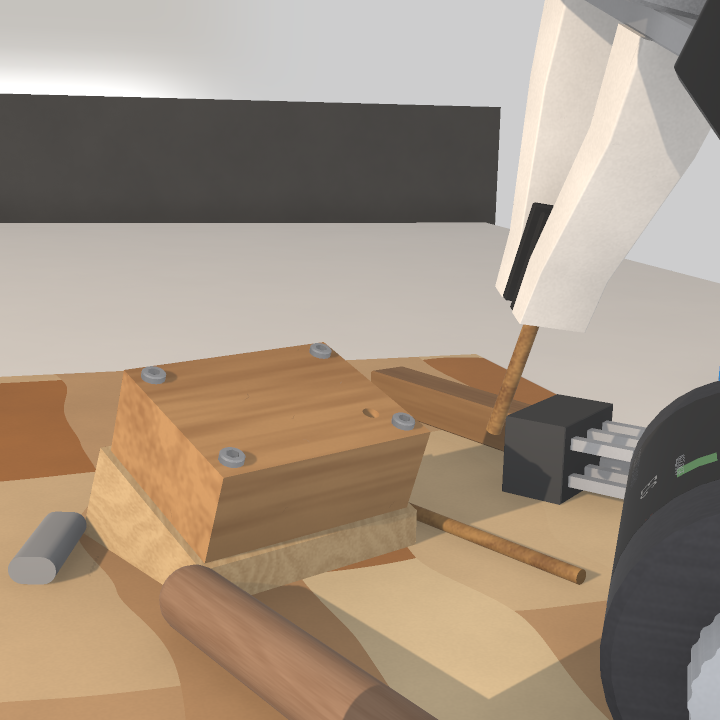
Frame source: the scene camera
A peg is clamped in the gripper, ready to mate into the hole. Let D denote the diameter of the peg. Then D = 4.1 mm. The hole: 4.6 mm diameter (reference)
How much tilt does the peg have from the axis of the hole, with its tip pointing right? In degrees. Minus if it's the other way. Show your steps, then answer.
Tip at (493, 430)
30 mm back along its center line: (527, 335)
If it were straight, that would be at (526, 335)
The difference has a component of 1.0 px right
At about 3.86 px/mm, that's 1.0 / 3.86 = 0.3 mm
Its back end leans asin(0.3 / 30) = 1° that way, so its tip points left
Final answer: -1

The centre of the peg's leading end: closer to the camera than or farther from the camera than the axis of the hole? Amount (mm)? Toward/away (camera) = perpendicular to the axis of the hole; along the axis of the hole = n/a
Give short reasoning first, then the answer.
Tip at (493, 430), hole at (370, 413)
Gap along the axis ≈ 0.2 mm
Pushed straight in, it lands at (493, 431)
Its miss has a component of 20.0 px farther from the camera
Scale that way ≈ 1.79 px/mm
Offset = 20.0 / 1.79 = 11.2 mm
Final answer: 11.2 mm farther

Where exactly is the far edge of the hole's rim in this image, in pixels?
(372, 409)

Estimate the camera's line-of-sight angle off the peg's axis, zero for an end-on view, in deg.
62

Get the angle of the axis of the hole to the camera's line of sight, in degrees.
61

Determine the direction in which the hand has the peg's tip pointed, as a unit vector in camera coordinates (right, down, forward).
[-0.24, 0.86, 0.45]
